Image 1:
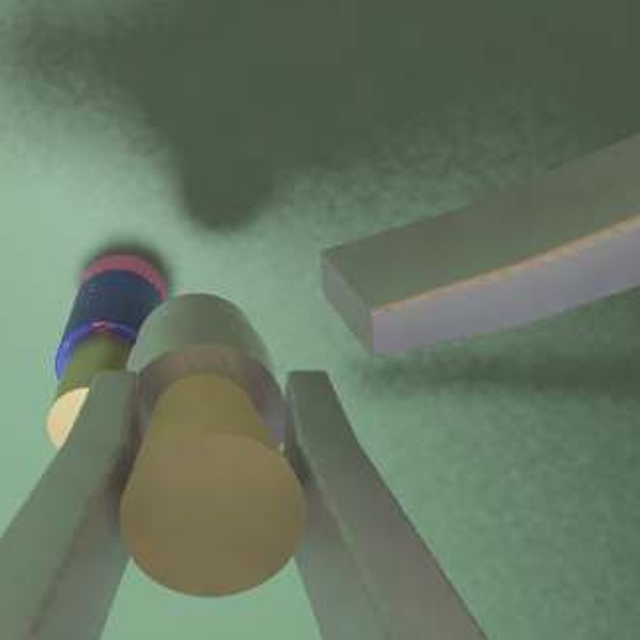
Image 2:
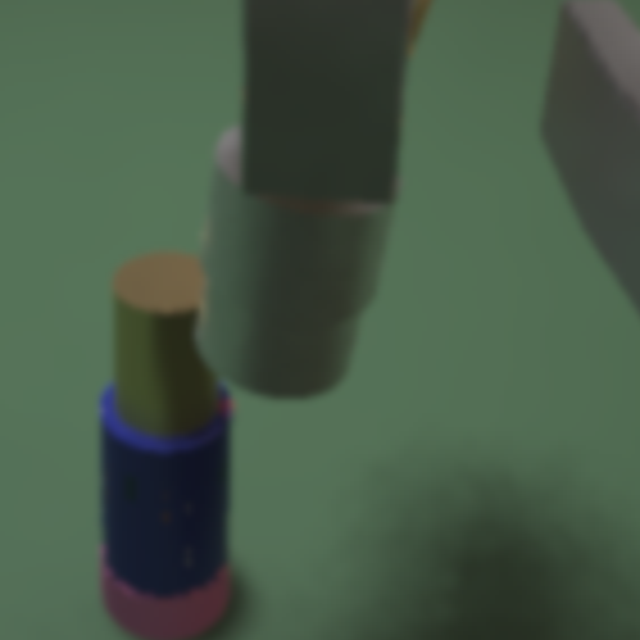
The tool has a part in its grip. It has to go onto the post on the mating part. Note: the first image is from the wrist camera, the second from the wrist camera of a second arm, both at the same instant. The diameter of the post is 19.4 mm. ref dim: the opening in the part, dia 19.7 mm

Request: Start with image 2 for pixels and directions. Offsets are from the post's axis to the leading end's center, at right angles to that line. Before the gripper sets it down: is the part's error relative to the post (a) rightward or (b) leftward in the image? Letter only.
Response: a
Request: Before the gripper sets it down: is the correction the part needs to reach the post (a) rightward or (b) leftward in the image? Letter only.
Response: b
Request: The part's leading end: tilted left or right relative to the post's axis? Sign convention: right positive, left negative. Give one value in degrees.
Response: -7
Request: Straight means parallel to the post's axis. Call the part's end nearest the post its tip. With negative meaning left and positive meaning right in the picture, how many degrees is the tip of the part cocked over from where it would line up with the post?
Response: -7°
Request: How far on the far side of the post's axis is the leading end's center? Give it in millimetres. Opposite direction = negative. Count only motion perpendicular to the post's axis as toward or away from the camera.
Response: -24.5
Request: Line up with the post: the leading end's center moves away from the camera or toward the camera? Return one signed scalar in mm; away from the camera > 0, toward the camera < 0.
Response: 24.5
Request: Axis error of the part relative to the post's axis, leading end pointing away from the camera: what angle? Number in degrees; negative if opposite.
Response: 4
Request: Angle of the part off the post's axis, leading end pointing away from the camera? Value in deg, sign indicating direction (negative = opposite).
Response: 4
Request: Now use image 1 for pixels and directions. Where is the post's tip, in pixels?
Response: (93, 427)
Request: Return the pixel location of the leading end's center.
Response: (197, 351)
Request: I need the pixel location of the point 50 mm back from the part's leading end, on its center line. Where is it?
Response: (208, 472)
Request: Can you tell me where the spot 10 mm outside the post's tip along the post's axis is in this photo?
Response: (87, 453)
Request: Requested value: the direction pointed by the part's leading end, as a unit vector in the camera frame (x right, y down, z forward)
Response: [-0.05, -0.35, 0.94]
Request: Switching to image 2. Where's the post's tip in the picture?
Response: (166, 280)
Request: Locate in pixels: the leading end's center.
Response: (273, 345)
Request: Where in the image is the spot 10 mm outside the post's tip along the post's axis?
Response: (167, 230)
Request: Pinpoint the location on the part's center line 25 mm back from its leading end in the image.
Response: (299, 208)
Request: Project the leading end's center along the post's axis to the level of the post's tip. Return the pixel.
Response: (272, 369)
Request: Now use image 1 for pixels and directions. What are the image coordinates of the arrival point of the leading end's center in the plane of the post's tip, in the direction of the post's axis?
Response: (197, 341)
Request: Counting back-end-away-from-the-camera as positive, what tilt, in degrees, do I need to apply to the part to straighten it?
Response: 8 degrees
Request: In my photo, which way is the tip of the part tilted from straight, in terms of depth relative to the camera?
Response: Away from the camera
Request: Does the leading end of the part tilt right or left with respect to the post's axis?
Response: Left
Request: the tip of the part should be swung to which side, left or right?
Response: right
